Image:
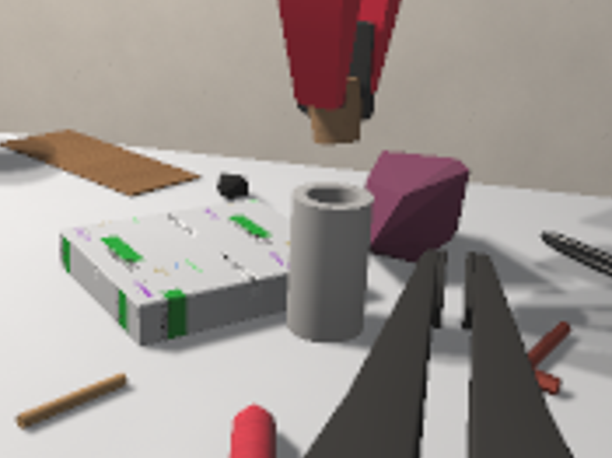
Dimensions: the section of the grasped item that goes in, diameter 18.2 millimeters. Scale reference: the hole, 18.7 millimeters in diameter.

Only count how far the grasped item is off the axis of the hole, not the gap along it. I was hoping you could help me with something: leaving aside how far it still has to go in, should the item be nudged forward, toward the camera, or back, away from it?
forward
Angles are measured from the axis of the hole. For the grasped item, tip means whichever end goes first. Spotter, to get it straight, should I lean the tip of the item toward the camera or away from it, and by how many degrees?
Away from the camera, 9°
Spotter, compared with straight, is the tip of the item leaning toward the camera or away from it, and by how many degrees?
Toward the camera, 9°
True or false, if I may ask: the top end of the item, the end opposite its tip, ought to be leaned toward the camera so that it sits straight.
True
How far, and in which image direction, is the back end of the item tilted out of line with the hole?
7° to the left
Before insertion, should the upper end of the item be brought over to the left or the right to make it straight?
right
